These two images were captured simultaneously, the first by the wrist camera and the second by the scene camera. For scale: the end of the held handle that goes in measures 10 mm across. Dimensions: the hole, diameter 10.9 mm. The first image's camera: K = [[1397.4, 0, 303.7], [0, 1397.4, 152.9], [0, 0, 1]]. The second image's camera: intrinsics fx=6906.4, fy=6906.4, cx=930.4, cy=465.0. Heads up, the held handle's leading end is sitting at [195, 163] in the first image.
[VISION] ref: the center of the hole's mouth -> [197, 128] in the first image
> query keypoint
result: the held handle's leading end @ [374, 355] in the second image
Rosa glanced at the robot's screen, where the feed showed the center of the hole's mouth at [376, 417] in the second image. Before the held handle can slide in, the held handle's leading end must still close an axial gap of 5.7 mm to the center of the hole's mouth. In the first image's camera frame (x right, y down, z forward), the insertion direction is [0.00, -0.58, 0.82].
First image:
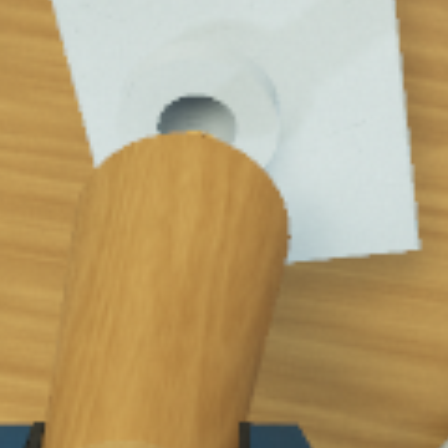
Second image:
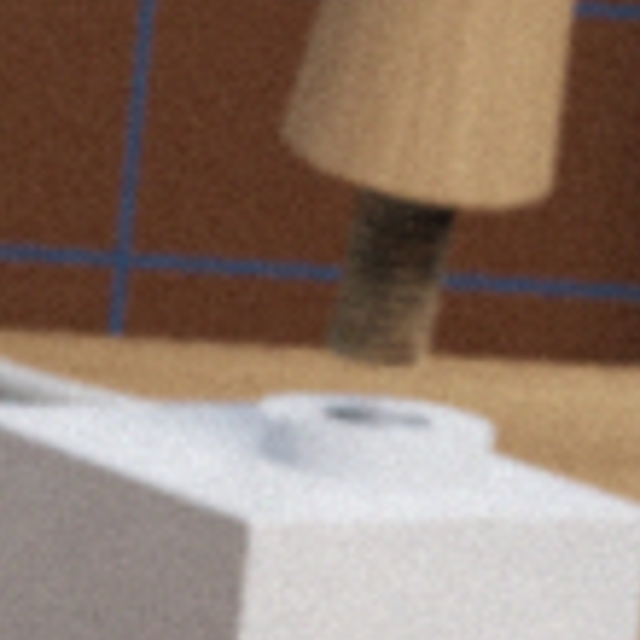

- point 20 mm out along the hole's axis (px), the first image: [187, 219]
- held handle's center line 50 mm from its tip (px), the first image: [156, 365]
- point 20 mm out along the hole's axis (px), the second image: [398, 211]
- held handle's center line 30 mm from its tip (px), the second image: [437, 62]
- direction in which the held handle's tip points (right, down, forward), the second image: [-0.22, 0.92, 0.33]
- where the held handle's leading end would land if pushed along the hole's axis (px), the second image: [368, 413]
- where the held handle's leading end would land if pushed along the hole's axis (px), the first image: [197, 138]

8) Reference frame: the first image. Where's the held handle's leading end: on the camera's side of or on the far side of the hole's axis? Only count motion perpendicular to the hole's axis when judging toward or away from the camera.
far side

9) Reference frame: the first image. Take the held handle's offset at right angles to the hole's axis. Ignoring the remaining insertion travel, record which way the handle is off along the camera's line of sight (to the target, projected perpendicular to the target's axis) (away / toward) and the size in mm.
Away, 2 mm

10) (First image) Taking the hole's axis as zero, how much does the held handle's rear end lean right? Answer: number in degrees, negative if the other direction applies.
-2

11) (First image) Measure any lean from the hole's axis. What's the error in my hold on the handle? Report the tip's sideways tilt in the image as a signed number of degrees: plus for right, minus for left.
2°

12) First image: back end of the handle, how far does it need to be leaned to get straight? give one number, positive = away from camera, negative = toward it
+12°

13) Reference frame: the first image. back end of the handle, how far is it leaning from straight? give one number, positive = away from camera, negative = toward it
-12°

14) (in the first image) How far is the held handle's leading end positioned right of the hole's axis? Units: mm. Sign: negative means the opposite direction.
0

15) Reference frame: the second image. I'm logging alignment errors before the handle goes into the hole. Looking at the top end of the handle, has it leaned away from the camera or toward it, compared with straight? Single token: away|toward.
toward

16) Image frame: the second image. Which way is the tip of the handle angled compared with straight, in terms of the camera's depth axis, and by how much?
Away from the camera, 10°
